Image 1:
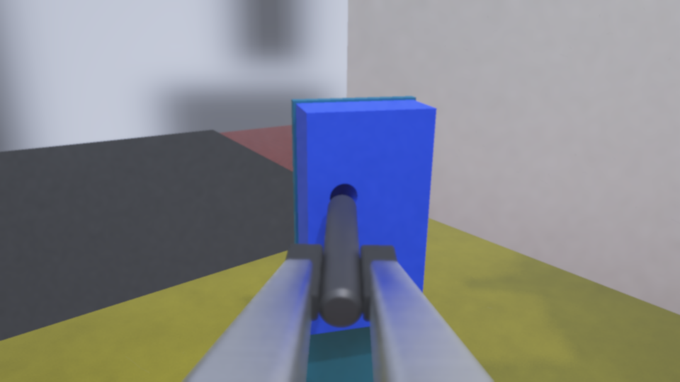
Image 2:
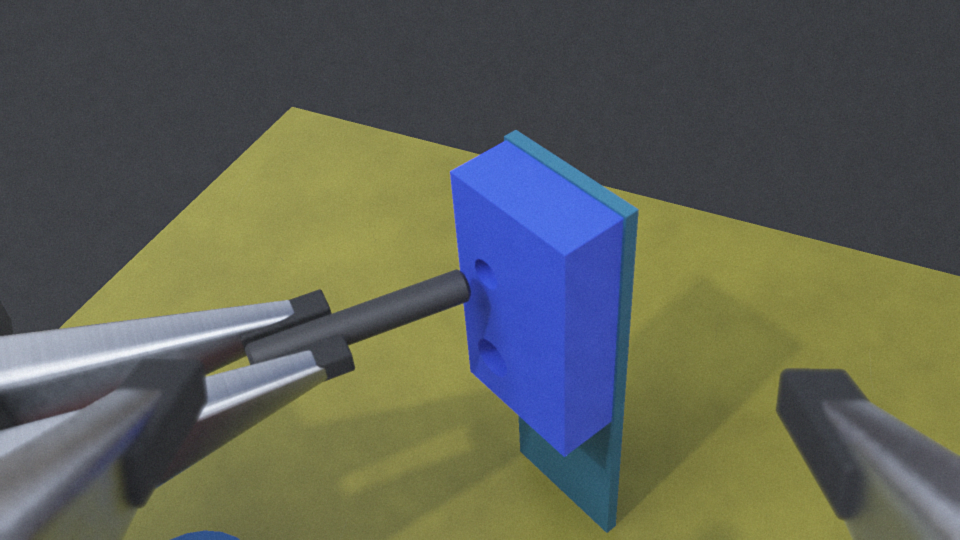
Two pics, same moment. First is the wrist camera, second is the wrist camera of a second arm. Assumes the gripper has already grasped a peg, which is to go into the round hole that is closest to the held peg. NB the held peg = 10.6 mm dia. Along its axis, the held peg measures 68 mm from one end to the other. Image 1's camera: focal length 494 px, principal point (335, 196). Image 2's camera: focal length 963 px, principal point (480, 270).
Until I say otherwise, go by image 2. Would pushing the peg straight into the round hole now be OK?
Not yet. Tilt the peg's back end 12° down in the image and 10° toward the camera, pivoting on its leading end. Move the peg 0.7 mm down in the image and 2.8 mm toward the camera. Then slide it straight in.
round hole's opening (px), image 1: (343, 197)
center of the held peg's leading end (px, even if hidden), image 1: (342, 207)
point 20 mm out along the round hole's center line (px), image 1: (359, 216)
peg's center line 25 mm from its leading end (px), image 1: (341, 235)
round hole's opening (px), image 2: (486, 274)
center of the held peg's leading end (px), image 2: (465, 284)
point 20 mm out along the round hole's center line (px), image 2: (434, 306)
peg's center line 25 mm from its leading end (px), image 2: (389, 311)
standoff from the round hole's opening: 6.3 mm
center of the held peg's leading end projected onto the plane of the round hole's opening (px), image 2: (481, 274)
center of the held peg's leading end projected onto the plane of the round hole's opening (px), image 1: (337, 201)
